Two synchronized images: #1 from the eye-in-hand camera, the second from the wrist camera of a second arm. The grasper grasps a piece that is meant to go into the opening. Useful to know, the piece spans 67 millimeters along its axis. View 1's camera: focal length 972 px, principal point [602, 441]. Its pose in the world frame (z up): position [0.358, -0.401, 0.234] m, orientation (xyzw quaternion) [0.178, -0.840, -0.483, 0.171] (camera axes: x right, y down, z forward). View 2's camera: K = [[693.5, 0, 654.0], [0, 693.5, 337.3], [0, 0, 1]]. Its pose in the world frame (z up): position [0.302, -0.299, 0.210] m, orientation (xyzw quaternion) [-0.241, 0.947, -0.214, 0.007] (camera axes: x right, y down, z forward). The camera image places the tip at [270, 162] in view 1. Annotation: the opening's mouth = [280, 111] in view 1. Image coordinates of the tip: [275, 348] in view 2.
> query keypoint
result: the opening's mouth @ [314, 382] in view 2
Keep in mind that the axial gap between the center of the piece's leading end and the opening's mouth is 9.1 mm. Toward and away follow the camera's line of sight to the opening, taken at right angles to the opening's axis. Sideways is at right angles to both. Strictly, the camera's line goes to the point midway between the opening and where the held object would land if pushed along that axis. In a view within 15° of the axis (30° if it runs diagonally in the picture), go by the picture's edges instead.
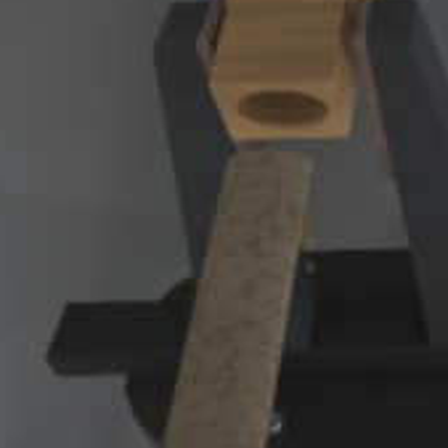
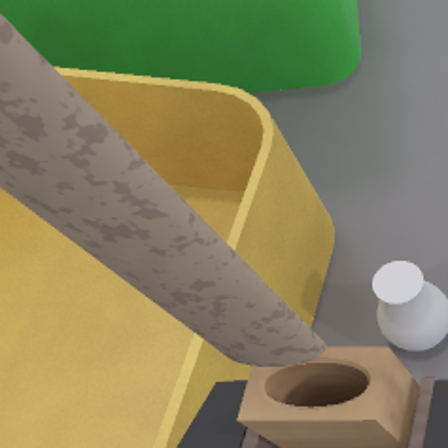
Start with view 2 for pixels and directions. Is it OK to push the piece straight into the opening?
Yes. It's lined up and straight, so push it straight in.
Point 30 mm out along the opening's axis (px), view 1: [243, 298]
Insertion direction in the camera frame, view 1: [-0.03, -0.86, 0.50]
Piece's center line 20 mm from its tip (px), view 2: [144, 235]
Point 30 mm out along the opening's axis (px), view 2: [136, 228]
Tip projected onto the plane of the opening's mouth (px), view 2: [314, 382]
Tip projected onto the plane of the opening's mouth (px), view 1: [280, 111]
